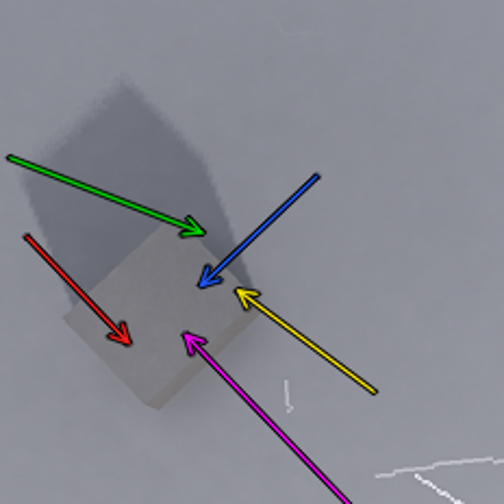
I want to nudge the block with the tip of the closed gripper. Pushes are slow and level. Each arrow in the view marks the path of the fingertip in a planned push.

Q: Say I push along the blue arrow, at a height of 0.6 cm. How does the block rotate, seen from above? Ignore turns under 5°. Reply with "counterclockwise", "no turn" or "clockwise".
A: no turn
